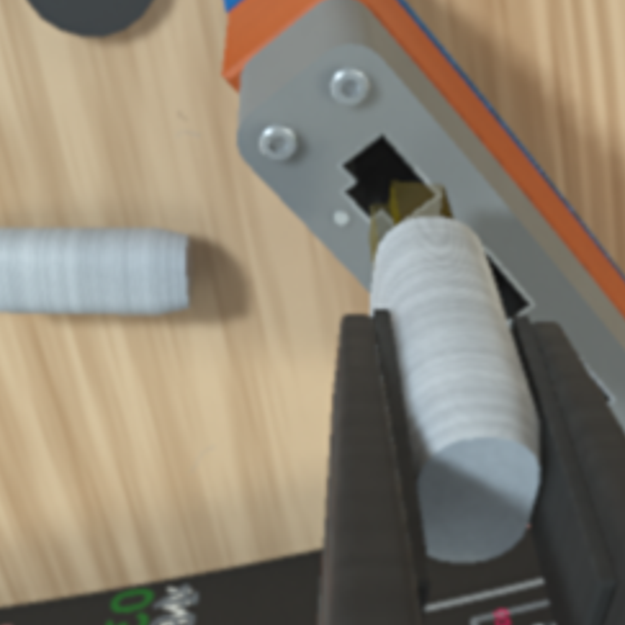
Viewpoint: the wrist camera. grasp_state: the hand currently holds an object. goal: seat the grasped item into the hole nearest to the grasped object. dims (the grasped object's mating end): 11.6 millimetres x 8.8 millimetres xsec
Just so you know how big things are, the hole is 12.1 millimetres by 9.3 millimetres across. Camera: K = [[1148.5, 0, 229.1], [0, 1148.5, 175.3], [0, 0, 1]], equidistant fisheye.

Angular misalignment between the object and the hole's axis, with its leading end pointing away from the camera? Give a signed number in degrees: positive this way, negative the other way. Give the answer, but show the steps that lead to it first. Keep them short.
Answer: If it were straight, the object would be seen about 29° from end-on
It's seen about 28° from end-on
Its tail end leans 29 - 28 = 1° toward the camera, so its leading end points away from the camera
Answer: 1
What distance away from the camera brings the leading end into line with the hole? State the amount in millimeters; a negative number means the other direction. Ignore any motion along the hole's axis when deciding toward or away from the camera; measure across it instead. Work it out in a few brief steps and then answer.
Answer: Leading end at (412, 223), hole at (389, 180)
Gap along the axis ≈ 10.3 mm
Pushed straight in, it lands at (404, 188)
Its miss has a component of 10.7 px away from the camera
Scale that way ≈ 6.55 px/mm
Offset = 10.7 / 6.55 = 1.6 mm
Answer: -1.6
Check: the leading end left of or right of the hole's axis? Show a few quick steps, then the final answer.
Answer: Leading end at (412, 223), hole at (389, 180)
Gap along the axis ≈ 10.3 mm
Pushed straight in, it lands at (404, 188)
Its miss has a component of 12.7 px right
Scale that way ≈ 7.31 px/mm
Offset = 12.7 / 7.31 = 1.7 mm
Answer: right
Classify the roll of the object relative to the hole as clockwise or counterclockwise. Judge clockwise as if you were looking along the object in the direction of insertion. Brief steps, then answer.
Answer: Across its leading end, its midline runs from (378, 221) to (446, 224)
Matched to the hole, that would run from (386, 242) to (439, 203)
So it's rolled about 44° clockwise
Answer: clockwise
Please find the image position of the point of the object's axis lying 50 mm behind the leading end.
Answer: (467, 469)
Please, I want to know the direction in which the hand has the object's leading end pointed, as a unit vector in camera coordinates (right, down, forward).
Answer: [0.04, -0.41, 0.91]
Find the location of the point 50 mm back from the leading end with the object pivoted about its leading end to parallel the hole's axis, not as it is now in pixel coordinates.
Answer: (469, 476)
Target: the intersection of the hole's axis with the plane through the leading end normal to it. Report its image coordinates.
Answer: (397, 215)
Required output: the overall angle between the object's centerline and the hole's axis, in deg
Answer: 1°
